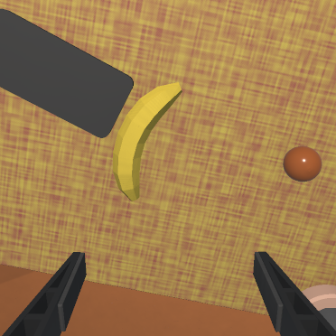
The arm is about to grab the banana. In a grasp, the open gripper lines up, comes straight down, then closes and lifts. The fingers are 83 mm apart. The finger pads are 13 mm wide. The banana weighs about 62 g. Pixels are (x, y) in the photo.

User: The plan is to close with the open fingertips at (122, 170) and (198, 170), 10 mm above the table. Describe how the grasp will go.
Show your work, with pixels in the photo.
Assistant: Way in: a finger hits the banana at (120, 170).
Answer: A finger hits the banana on the way in.
